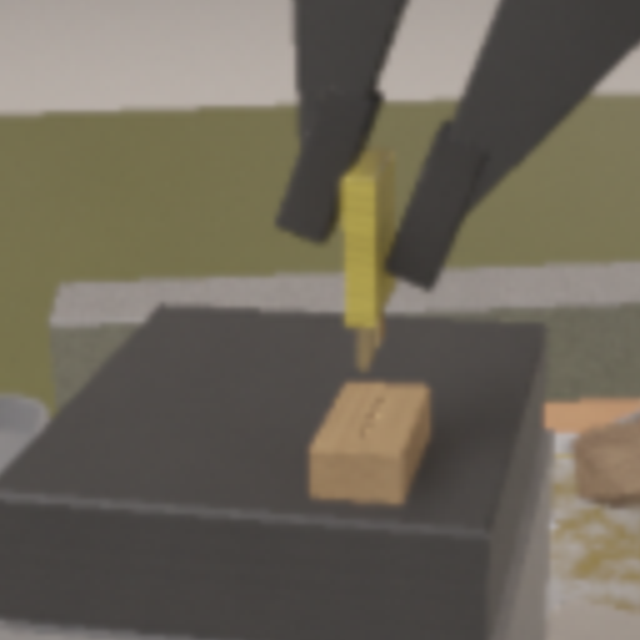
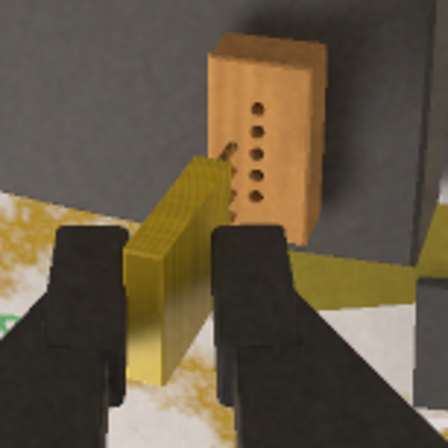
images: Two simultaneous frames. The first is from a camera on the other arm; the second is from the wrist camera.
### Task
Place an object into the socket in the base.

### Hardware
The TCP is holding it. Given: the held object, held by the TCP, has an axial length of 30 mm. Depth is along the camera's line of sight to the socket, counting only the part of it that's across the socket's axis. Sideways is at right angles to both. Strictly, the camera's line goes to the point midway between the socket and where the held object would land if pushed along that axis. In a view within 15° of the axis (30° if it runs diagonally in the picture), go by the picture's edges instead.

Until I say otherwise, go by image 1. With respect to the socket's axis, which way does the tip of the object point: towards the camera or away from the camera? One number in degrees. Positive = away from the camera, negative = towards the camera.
0
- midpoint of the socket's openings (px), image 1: (372, 415)
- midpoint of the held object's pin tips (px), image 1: (371, 353)
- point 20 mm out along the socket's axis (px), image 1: (372, 293)
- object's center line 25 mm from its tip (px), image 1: (370, 194)
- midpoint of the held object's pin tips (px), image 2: (231, 192)
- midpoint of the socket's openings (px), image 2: (257, 154)
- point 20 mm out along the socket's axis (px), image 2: (207, 229)
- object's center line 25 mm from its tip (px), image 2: (159, 299)
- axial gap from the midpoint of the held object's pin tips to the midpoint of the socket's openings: 10.5 mm
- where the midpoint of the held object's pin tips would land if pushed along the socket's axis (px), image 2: (256, 155)
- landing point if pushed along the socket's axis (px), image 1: (372, 415)
